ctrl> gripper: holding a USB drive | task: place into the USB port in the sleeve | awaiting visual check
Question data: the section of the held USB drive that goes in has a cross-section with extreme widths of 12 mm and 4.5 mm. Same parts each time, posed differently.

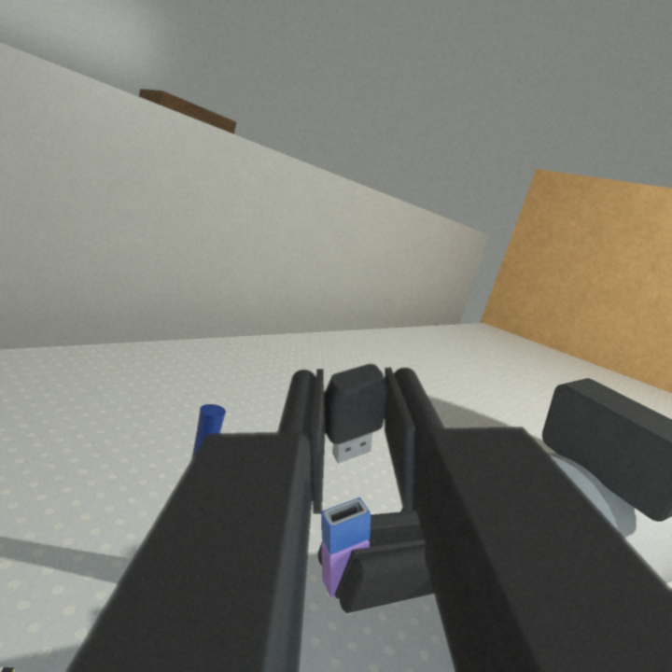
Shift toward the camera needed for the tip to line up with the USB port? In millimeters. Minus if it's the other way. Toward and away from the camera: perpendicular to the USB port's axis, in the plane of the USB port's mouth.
0.5
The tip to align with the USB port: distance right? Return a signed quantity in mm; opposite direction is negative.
-1.6
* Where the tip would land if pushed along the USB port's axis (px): (350, 510)

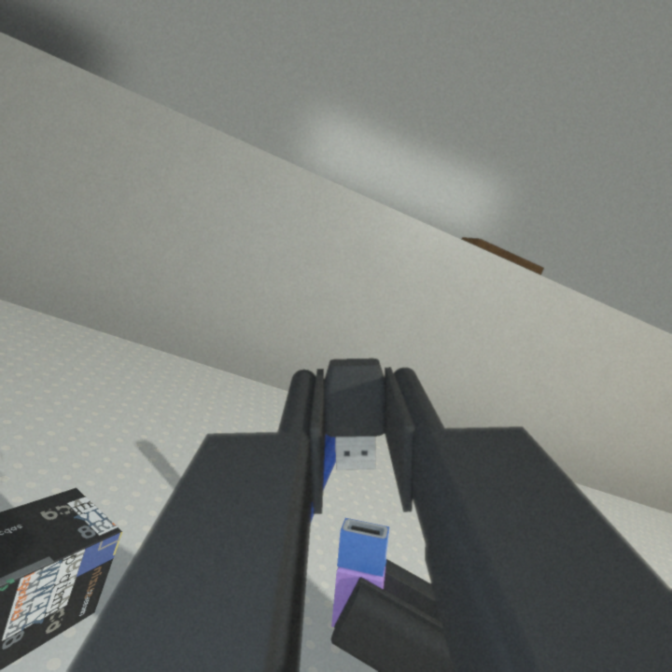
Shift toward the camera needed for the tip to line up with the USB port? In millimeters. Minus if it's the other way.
-7.6
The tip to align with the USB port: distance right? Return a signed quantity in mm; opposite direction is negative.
5.0
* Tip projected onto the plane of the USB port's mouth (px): (348, 540)

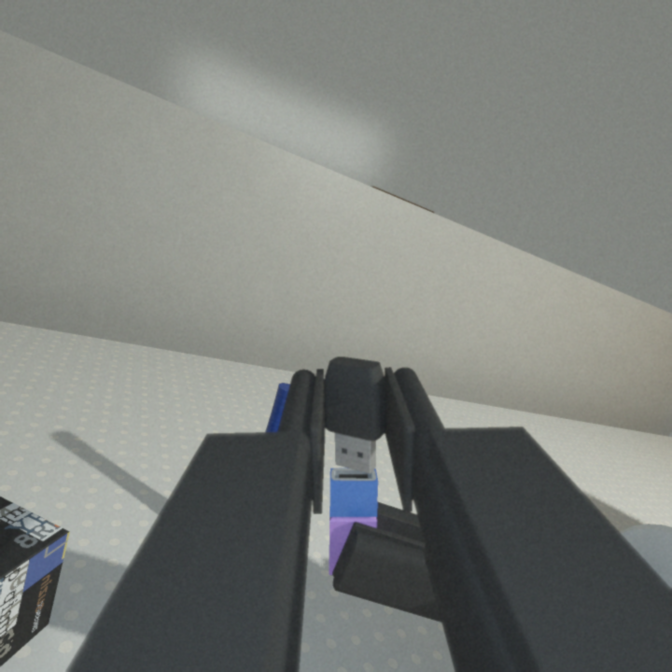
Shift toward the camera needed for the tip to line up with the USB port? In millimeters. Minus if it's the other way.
-7.1
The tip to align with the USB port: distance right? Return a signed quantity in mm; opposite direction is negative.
-0.5
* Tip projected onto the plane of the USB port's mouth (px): (355, 486)

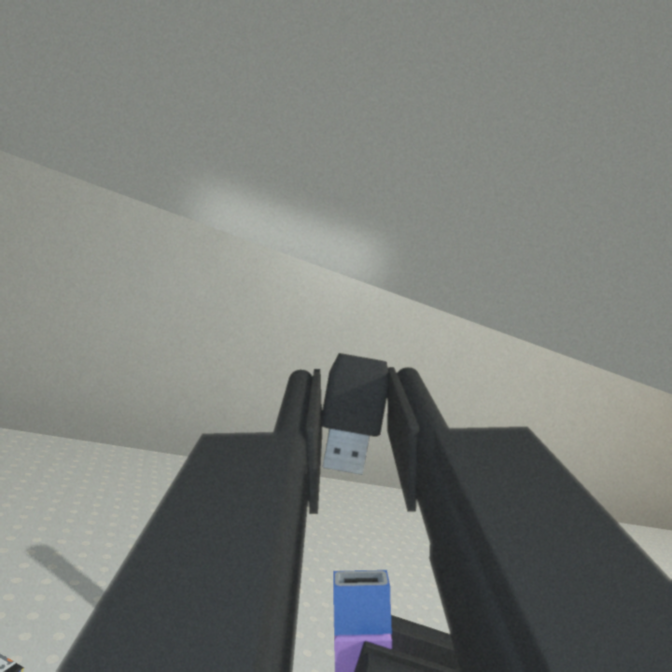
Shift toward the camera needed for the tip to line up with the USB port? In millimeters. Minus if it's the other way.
7.8
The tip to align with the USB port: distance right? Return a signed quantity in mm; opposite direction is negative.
4.7
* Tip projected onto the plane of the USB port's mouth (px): (344, 563)

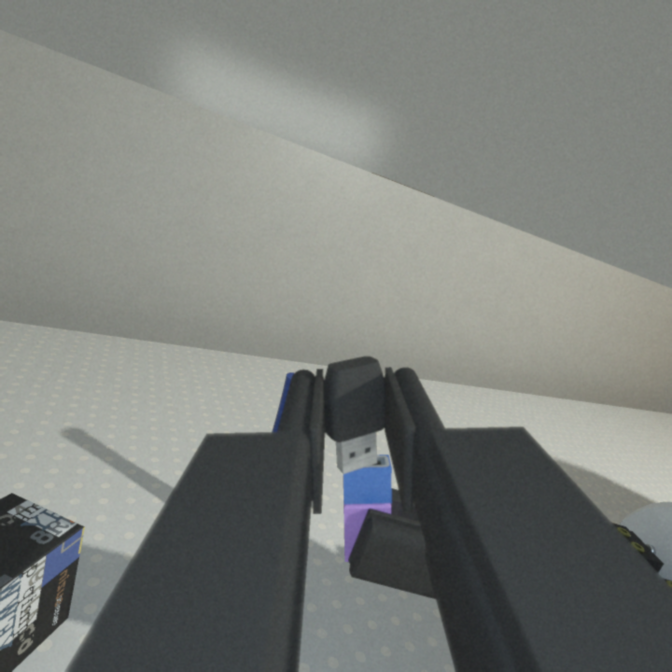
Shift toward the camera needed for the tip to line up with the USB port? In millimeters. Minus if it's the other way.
-6.7
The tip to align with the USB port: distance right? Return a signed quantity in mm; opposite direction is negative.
3.0
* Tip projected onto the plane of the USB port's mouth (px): (357, 473)

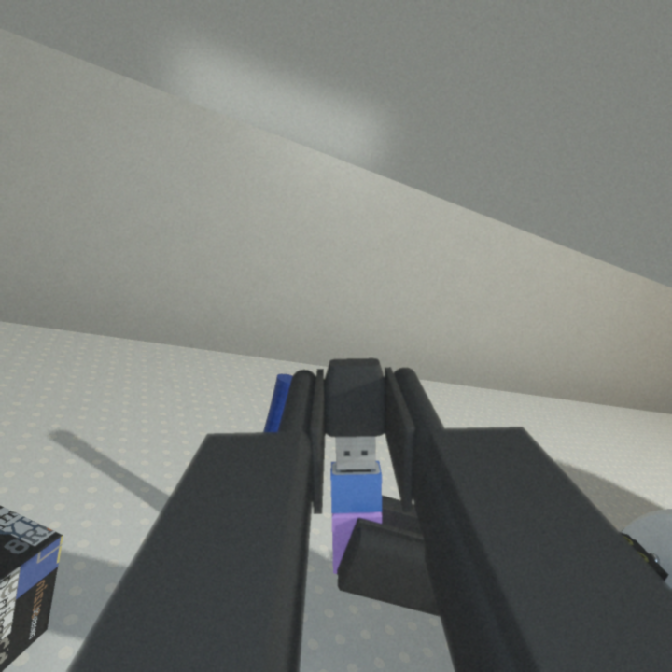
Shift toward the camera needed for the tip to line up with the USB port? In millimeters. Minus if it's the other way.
0.0
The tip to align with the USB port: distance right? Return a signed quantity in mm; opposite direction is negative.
0.0
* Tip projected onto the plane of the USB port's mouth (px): (355, 468)

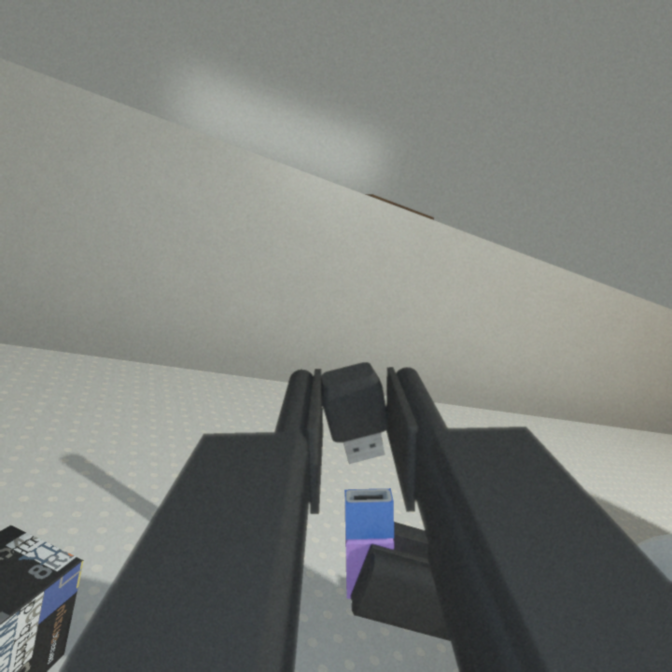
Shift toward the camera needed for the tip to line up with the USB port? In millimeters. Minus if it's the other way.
2.0
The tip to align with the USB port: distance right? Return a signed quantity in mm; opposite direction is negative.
0.8
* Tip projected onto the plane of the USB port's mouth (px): (366, 492)

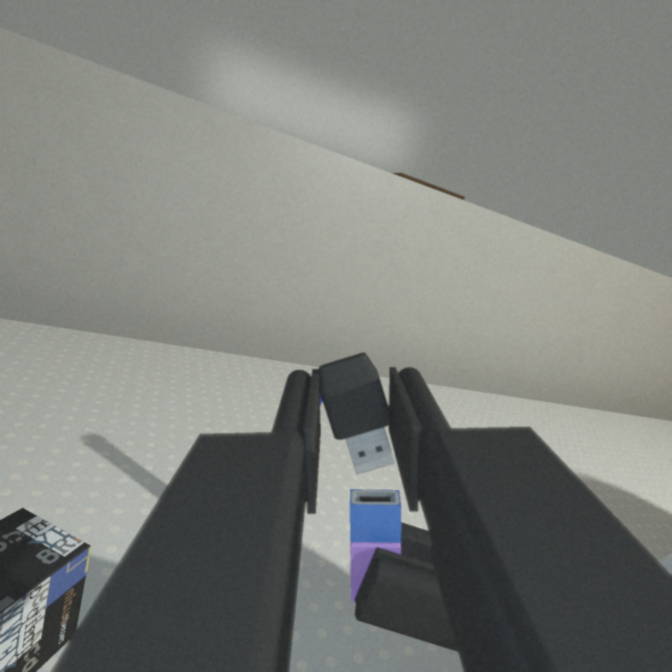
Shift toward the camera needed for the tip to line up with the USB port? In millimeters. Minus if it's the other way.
0.0
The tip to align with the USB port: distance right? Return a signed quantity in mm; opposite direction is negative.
-0.1
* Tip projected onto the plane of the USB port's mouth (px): (375, 497)
